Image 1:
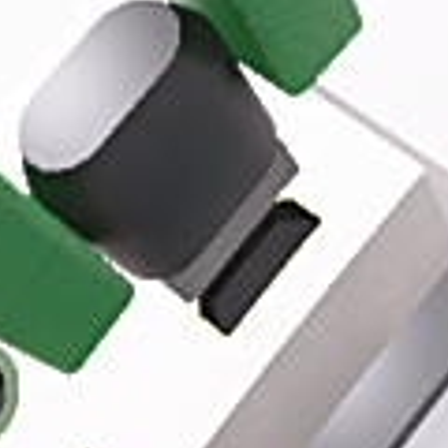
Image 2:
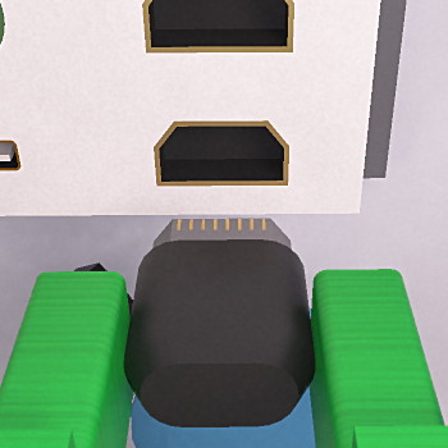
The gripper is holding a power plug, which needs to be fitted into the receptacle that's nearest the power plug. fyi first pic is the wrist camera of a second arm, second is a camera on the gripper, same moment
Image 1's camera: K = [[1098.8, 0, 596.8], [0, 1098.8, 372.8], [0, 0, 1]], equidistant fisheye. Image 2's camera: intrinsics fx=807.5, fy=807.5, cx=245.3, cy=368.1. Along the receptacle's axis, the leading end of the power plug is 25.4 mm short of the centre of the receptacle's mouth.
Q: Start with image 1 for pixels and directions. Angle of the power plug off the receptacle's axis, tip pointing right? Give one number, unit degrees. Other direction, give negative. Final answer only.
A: 0
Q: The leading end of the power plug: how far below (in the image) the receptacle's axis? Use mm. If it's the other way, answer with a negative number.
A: 2.7
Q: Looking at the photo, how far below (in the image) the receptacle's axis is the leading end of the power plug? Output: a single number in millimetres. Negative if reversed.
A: 2.7
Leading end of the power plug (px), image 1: [219, 216]
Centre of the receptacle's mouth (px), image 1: [251, 260]
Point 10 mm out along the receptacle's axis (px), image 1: [230, 238]
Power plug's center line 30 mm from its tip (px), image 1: [129, 118]
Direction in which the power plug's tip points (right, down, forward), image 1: [0.02, 0.23, 0.97]
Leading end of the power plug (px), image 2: [222, 245]
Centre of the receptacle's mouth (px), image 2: [221, 154]
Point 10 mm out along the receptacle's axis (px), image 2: [221, 178]
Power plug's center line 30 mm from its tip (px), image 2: [220, 355]
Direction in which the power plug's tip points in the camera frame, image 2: [-0.01, -0.64, 0.76]
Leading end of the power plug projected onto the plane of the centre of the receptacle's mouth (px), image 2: [223, 177]
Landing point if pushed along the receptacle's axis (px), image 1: [274, 276]
